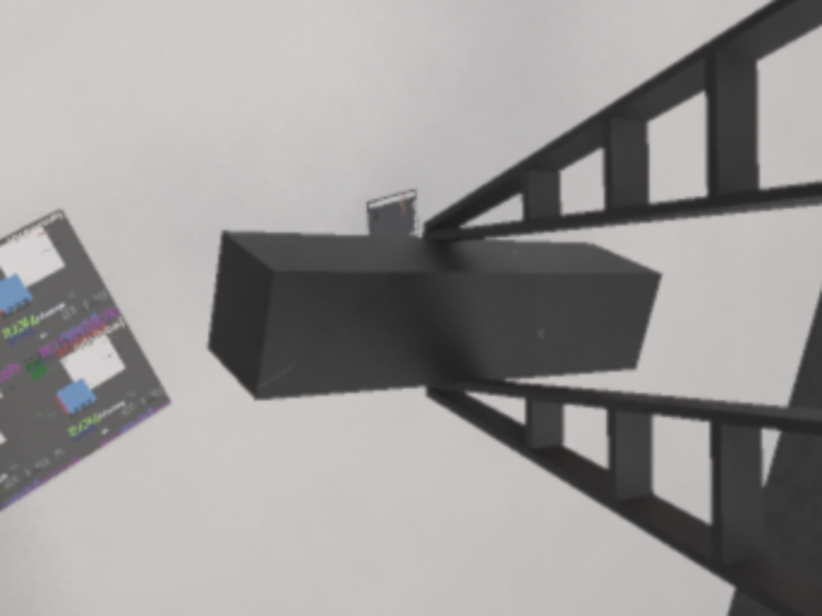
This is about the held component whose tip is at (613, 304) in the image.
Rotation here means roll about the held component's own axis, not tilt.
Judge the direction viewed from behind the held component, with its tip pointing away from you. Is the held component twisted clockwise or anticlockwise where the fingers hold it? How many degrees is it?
21° clockwise
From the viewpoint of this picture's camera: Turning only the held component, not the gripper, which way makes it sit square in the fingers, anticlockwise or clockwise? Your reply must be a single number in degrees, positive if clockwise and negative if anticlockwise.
-21
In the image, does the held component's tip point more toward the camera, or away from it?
away
